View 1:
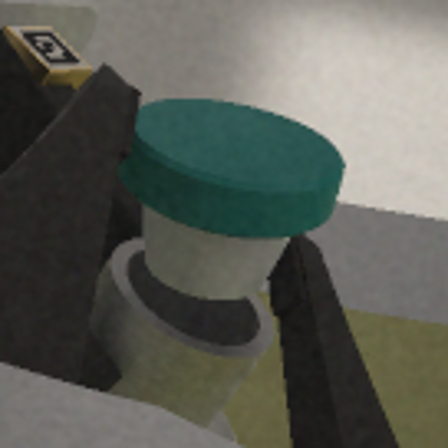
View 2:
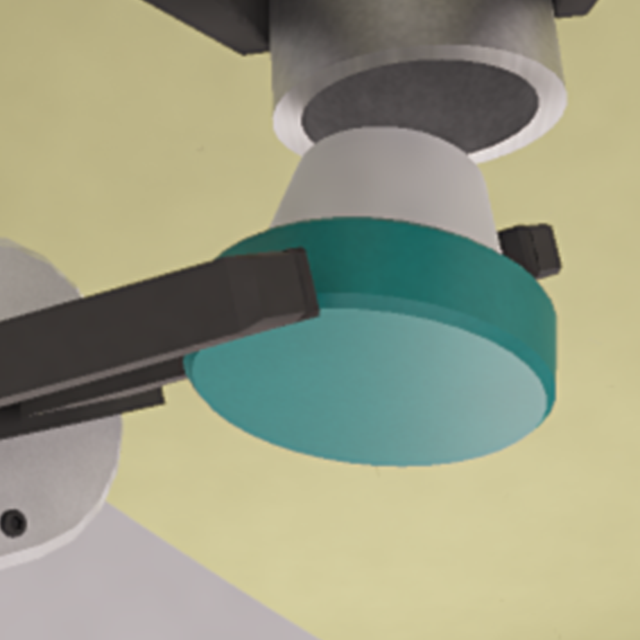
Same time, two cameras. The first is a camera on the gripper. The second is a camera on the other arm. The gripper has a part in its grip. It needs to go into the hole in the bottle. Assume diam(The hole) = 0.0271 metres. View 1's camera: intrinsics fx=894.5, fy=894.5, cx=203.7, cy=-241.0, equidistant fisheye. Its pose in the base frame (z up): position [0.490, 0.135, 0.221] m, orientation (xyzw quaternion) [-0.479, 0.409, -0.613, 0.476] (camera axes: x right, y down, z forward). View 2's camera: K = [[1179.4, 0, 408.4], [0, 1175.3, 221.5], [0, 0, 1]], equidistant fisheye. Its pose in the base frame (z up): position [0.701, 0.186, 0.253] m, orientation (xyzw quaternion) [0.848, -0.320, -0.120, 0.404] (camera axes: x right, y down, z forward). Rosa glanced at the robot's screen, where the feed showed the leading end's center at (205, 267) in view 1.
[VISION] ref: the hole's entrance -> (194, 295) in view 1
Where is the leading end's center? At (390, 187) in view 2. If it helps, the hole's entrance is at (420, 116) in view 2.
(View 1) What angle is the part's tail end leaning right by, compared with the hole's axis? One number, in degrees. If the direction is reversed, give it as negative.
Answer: -16
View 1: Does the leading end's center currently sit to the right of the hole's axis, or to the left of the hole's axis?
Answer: left
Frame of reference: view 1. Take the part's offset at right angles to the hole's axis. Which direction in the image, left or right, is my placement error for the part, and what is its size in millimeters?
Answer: Left, 1.2 mm
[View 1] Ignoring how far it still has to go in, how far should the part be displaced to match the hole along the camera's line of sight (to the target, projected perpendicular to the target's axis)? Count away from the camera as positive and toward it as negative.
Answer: +3.9 mm
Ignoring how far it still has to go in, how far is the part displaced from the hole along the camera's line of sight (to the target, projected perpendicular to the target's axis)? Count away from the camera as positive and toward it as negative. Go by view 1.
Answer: -3.9 mm
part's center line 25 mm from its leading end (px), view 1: (235, 142)
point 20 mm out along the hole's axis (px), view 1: (249, 213)
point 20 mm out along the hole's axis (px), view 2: (436, 284)
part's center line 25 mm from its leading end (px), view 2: (368, 390)
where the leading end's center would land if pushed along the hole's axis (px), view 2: (384, 119)
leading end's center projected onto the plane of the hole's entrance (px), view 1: (182, 300)
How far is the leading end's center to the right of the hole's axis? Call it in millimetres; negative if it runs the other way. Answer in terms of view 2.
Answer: -4.1
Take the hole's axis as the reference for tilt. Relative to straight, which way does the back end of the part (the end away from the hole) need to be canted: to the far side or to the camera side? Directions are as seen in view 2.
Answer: Far side
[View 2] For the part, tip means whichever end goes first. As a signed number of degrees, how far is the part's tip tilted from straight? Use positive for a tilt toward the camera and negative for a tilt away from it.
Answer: -15°
